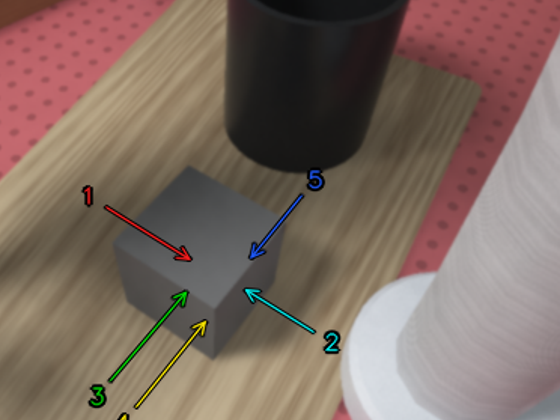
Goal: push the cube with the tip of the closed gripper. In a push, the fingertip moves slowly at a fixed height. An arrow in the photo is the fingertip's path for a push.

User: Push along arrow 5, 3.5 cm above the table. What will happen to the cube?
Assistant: It slides, and turns clockwise by about 25° (seen from above).
